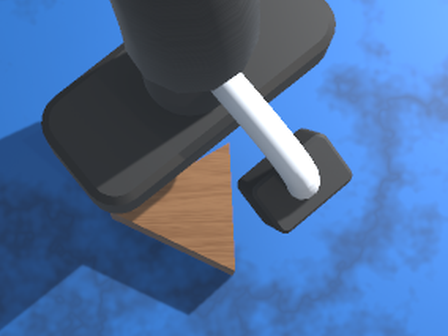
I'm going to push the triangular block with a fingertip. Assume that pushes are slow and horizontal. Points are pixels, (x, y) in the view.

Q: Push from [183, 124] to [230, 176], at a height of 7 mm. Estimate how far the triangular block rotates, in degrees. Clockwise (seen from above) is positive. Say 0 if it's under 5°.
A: 31
